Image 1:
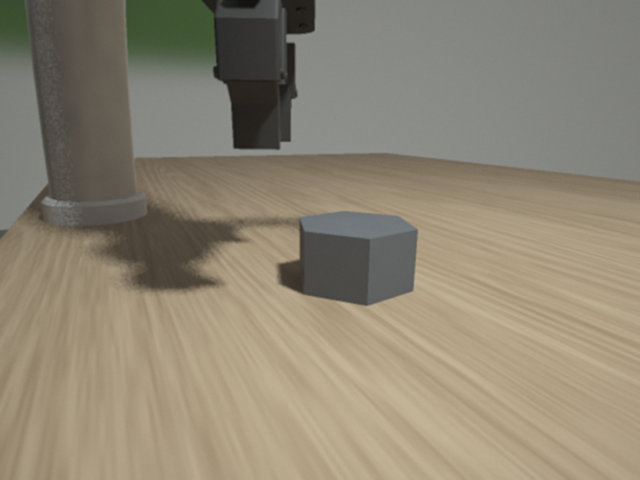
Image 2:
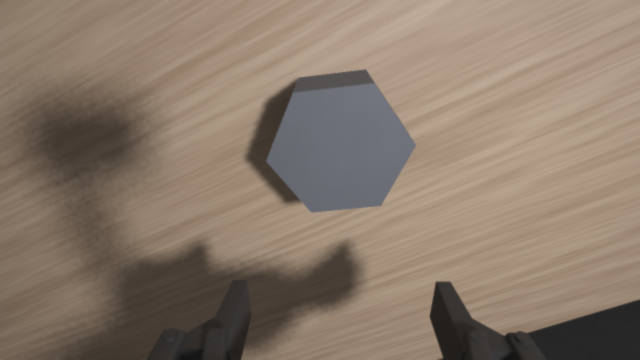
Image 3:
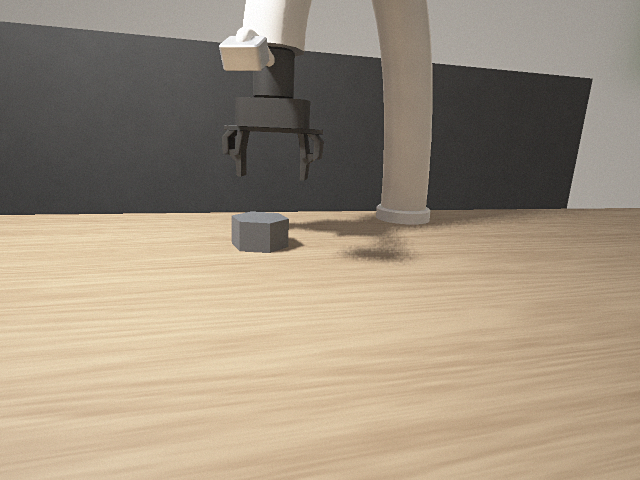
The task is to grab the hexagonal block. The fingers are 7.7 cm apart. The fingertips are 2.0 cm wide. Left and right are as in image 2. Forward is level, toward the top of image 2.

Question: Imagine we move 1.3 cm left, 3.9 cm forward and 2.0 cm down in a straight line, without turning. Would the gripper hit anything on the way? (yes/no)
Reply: no
